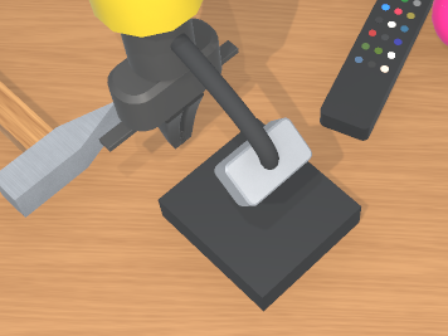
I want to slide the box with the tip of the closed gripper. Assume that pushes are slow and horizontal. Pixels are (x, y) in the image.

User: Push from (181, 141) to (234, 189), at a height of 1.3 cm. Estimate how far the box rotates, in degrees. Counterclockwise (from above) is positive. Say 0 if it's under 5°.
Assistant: 0
